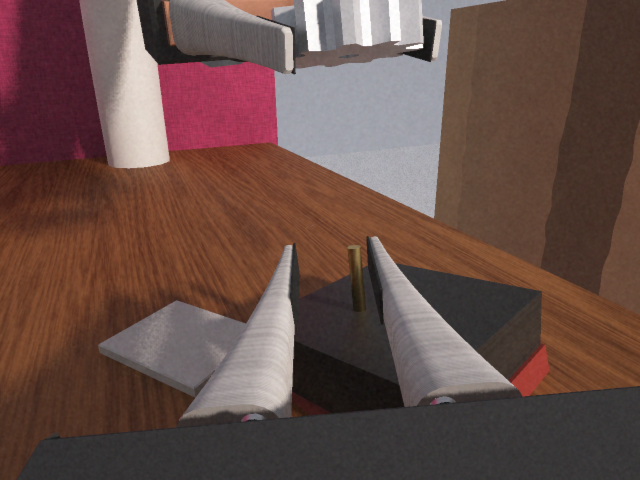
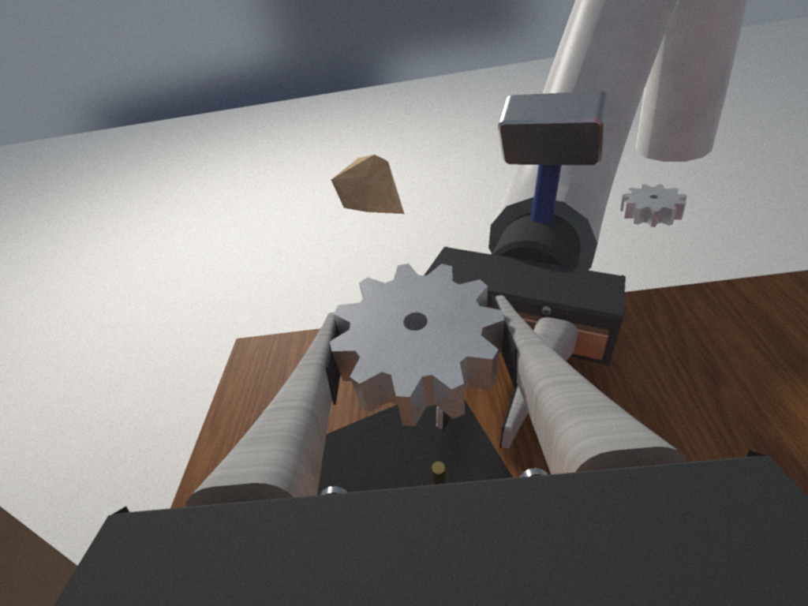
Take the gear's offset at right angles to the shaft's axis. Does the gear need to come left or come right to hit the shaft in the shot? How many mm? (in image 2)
Right, 2.3 mm
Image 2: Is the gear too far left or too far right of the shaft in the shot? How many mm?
Left, 2.3 mm
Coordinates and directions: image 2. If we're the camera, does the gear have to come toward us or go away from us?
toward us
